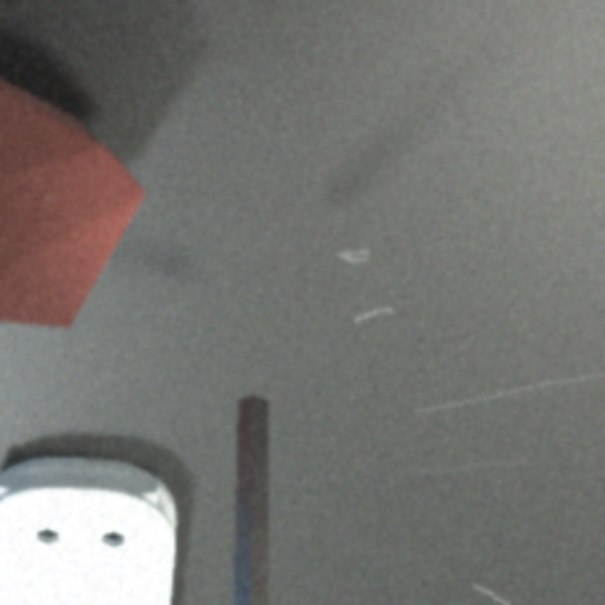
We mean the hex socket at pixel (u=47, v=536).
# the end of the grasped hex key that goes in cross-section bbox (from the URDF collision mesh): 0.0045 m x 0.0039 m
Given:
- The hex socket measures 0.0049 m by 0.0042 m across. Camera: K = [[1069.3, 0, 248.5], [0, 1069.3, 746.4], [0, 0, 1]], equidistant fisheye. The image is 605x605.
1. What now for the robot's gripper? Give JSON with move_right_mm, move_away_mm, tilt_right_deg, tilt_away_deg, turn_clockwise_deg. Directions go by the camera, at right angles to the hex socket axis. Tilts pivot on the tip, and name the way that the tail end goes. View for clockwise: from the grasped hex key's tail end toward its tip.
{"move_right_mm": -28.5, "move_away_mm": 46.5, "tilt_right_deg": 0, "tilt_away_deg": -8, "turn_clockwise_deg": 7}
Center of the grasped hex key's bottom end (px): [253, 404]
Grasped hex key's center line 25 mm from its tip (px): [251, 571]
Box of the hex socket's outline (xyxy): [35, 528, 60, 545]
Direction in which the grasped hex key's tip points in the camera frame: [0.01, -0.94, 0.35]
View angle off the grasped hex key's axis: 51°
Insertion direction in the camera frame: [-0.02, -0.88, 0.48]
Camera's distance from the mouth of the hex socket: 18.3 cm
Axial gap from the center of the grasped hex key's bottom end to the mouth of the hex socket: 14 mm
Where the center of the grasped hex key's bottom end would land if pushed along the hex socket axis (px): [251, 335]
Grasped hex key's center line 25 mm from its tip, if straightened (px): [257, 553]
